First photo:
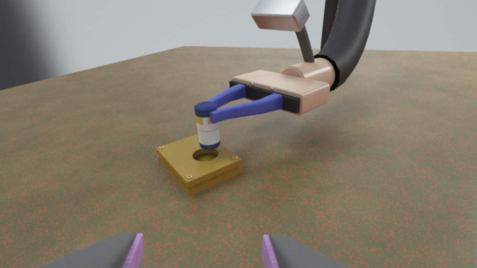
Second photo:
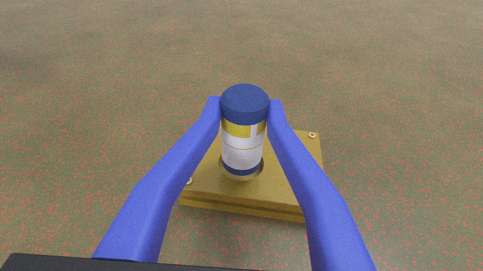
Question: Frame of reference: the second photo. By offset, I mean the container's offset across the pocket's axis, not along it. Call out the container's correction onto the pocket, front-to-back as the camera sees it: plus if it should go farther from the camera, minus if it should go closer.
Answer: +8 mm

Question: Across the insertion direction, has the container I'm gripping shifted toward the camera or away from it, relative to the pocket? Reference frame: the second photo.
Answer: It has shifted toward the camera.
